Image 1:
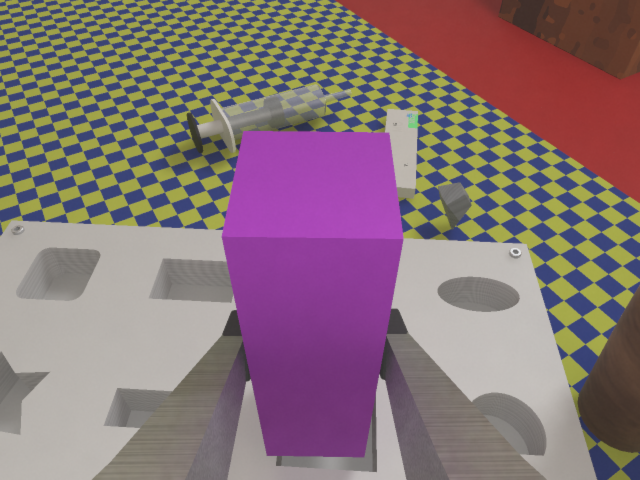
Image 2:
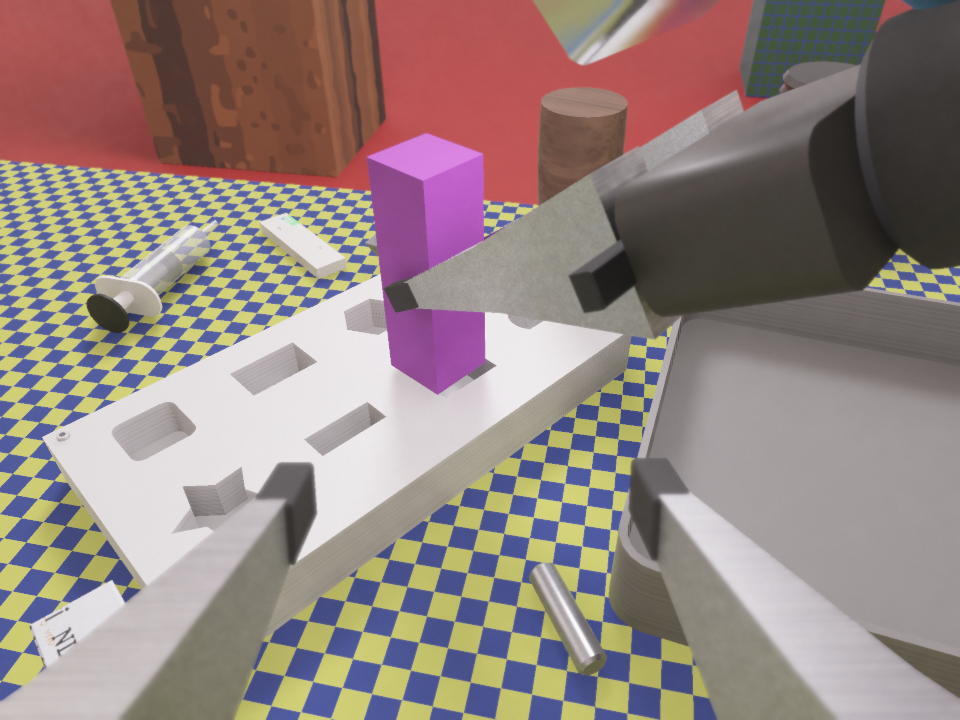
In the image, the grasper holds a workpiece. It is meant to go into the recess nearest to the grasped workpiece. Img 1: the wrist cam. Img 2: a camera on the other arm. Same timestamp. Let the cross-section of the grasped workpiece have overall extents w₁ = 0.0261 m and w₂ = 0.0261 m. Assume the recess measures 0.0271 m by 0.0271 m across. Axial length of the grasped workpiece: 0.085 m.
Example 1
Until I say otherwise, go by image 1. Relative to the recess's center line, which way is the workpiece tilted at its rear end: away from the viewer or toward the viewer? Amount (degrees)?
0°

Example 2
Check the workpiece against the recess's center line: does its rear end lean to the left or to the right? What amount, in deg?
0°

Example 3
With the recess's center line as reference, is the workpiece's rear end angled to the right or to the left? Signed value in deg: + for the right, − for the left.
0

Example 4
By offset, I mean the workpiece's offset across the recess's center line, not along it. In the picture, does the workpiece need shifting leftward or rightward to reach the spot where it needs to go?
It needs shifting rightward.

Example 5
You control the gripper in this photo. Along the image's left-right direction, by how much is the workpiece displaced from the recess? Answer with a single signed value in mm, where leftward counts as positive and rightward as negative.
+4 mm

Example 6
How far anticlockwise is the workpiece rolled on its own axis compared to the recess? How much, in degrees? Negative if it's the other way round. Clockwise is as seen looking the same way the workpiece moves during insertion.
3

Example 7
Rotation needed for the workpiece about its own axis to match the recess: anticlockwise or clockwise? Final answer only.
clockwise

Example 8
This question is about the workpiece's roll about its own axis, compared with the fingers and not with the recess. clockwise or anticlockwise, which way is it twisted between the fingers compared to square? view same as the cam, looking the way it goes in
clockwise

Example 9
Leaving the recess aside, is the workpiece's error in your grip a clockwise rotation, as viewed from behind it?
Yes

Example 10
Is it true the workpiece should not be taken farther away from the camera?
Yes

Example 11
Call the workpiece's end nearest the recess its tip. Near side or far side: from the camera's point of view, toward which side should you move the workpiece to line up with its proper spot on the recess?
Near side

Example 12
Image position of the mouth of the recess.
(328, 419)

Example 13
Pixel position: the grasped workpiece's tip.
(316, 409)

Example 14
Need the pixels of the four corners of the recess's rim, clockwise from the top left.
(286, 373), (375, 378), (377, 472), (275, 465)

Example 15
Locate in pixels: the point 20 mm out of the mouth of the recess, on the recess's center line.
(329, 386)

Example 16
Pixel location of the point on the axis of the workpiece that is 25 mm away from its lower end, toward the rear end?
(316, 365)

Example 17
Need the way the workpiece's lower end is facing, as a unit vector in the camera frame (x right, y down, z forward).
[0.00, 0.68, 0.73]

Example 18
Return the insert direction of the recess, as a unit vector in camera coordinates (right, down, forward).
[0.00, 0.68, 0.73]

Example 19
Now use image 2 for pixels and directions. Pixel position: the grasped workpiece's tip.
(438, 363)

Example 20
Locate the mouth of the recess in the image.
(448, 365)

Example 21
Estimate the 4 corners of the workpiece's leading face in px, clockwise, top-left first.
(391, 365), (438, 335), (485, 362), (437, 395)

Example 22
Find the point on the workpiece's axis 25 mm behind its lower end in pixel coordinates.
(434, 311)

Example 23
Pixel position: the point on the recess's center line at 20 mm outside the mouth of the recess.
(446, 324)

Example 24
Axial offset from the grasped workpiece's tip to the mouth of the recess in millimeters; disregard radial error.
2 mm

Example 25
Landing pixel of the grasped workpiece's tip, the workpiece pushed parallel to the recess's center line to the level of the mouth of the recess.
(438, 367)

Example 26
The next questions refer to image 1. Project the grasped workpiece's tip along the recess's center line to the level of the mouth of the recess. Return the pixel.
(316, 412)
